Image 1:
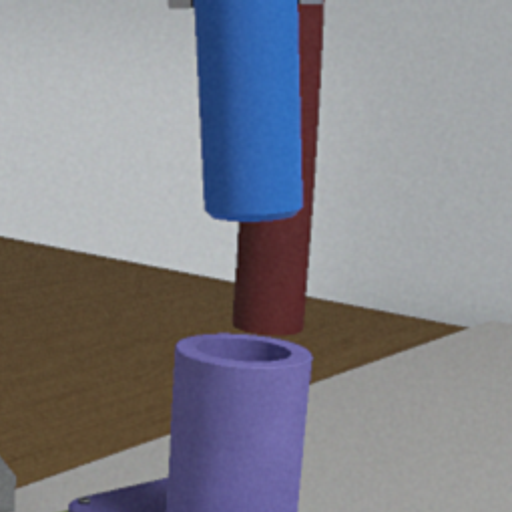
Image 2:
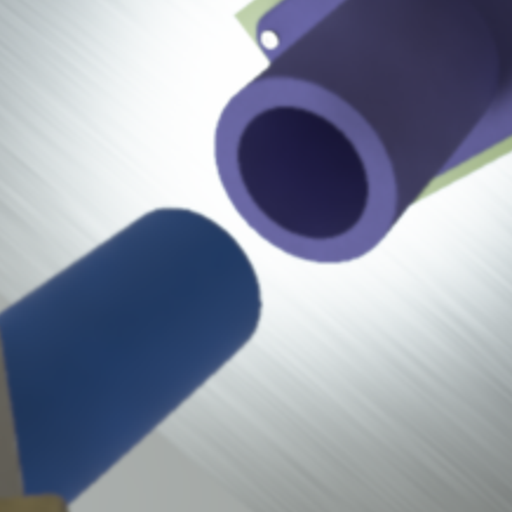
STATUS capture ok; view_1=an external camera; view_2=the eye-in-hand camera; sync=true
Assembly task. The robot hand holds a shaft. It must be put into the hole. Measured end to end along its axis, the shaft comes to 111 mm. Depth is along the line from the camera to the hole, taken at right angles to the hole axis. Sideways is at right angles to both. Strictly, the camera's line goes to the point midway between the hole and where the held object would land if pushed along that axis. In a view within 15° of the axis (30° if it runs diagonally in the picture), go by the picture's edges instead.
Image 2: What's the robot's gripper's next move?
Tilt the shaft's tail end 4 degrees down in the image and 5 degrees away from the camera, pivoting on its leading end. Then slide it straight in.
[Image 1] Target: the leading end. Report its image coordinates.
(253, 215)
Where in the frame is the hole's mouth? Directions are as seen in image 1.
(243, 349)
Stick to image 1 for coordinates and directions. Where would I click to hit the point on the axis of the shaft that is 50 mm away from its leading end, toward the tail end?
(246, 19)
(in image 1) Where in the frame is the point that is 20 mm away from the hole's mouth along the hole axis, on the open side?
(249, 278)
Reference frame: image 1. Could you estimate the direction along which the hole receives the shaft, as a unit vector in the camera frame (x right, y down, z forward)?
[-0.08, 0.94, 0.33]
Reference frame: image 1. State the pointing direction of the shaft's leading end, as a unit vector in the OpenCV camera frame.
[0.03, 0.94, 0.33]
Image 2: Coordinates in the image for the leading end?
(195, 278)
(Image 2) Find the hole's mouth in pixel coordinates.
(301, 174)
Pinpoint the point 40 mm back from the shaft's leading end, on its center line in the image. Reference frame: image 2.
(45, 398)
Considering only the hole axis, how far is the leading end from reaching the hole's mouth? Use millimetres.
37 mm
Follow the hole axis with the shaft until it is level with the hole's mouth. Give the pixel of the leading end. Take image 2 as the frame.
(301, 173)
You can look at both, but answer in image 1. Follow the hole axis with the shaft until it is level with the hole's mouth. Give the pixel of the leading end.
(243, 349)
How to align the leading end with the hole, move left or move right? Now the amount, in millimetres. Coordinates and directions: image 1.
0 mm
